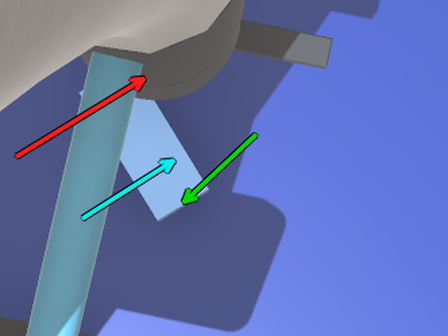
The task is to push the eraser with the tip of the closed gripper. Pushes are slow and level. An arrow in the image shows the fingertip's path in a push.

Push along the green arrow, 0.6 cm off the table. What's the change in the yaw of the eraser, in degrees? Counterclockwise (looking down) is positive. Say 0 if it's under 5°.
-29
